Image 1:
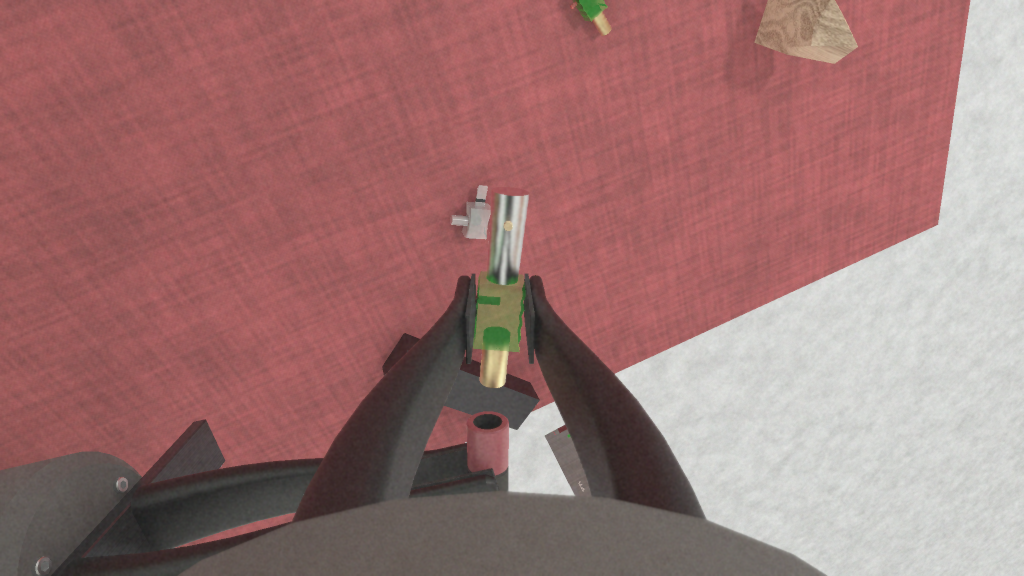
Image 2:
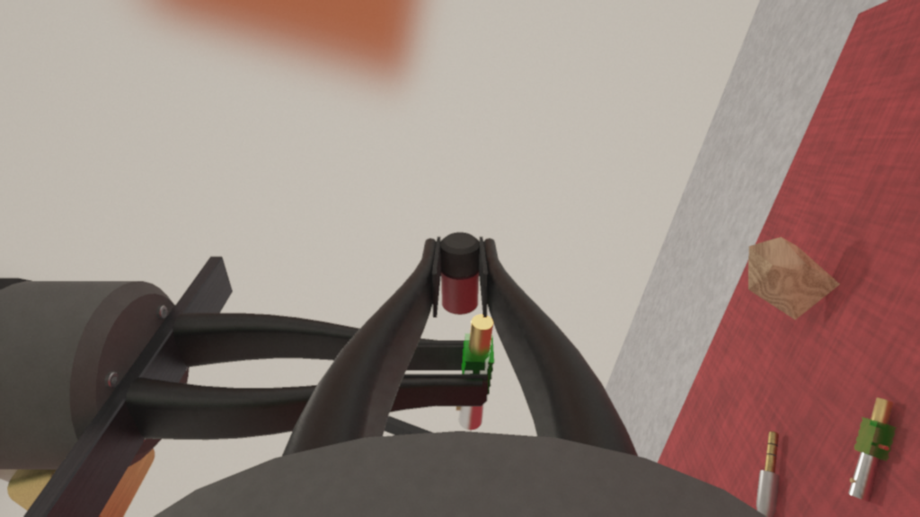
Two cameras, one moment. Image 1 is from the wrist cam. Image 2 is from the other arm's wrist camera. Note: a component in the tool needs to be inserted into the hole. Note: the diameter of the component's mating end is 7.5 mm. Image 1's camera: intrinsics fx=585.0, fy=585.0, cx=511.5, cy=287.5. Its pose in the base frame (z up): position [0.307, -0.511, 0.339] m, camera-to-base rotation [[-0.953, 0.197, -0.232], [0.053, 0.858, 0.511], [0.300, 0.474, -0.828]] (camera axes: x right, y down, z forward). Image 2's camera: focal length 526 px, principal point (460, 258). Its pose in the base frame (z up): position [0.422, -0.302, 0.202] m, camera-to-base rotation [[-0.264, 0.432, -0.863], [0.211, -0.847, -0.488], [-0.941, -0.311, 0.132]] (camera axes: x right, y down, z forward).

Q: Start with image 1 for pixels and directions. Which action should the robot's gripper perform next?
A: Swing the component's tail end 5.0° left and 3.6° away from the camera, pivoting on its tip. Move the component 1.4 mm left and 7.4 mm towards the camera. Then slide it straight in.
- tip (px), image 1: (492, 381)
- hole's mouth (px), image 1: (487, 421)
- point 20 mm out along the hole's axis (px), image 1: (487, 356)
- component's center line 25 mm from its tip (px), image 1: (500, 301)
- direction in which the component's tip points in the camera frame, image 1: [-0.10, 0.92, 0.37]
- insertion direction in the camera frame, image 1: [-0.01, 0.95, 0.32]
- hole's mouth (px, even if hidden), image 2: (460, 303)
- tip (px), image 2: (482, 321)
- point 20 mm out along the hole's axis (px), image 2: (460, 349)
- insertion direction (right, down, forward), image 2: [0.00, -0.83, -0.55]
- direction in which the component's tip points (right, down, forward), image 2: [0.06, -0.78, -0.62]
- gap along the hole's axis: 8.5 mm
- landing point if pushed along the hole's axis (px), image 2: (483, 301)
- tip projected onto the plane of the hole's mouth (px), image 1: (492, 407)
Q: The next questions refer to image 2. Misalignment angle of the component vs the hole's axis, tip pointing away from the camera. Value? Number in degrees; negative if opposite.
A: -5.0
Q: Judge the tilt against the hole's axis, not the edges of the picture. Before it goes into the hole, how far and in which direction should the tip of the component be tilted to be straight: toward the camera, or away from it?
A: 5.0° away from the camera
